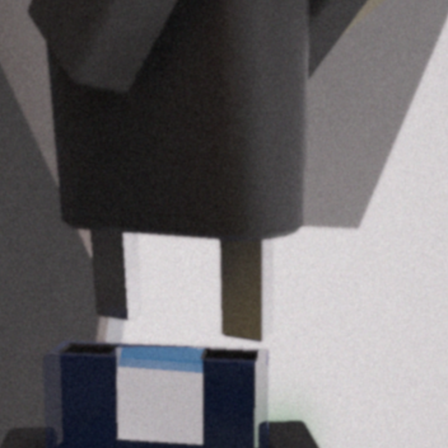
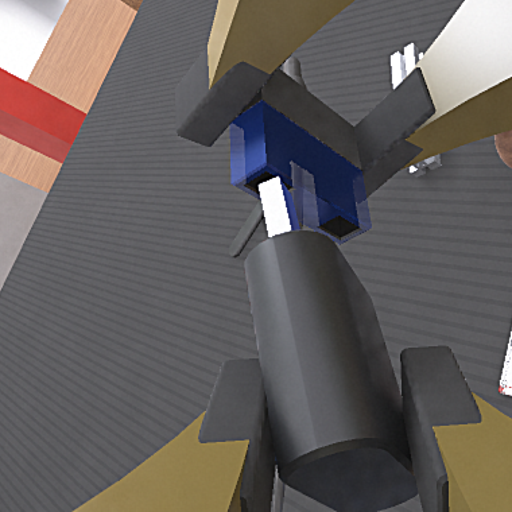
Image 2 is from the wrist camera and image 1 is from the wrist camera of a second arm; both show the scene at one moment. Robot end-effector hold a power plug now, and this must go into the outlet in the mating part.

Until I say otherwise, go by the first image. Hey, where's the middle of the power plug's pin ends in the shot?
(179, 325)
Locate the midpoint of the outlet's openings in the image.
(157, 351)
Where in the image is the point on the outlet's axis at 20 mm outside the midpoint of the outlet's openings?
(156, 220)
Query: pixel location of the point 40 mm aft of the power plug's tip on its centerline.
(168, 45)
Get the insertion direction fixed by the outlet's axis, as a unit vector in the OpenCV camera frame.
[0.01, 0.99, 0.13]
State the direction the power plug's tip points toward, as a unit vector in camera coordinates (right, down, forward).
[0.04, 0.97, 0.26]
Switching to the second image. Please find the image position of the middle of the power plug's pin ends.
(297, 219)
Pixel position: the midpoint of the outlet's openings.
(306, 209)
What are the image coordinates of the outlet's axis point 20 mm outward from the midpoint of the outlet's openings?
(316, 296)
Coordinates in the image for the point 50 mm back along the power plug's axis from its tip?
(360, 478)
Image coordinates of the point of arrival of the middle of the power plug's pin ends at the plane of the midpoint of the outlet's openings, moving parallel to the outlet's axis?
(295, 202)
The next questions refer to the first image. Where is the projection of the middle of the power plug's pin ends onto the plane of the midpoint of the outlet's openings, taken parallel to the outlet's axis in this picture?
(179, 351)
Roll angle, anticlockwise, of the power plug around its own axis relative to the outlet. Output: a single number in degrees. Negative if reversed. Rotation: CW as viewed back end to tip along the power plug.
-20
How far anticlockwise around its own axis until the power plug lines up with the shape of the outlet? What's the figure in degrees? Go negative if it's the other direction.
20
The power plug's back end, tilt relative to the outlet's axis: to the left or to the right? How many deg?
Left, 2°
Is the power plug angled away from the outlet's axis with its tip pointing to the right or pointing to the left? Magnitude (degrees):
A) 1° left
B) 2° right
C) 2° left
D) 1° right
B
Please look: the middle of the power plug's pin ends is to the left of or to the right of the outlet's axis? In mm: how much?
Right, 3 mm
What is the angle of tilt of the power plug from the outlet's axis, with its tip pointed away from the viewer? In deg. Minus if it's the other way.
8
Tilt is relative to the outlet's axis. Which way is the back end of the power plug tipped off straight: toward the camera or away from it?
The back end is tipped toward the camera.
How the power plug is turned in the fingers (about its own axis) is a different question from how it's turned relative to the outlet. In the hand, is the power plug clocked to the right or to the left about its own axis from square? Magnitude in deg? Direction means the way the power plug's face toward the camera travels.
Right, 18°
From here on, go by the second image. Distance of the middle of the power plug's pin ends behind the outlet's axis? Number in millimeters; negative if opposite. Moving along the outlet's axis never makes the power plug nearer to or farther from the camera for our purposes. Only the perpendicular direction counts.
-3
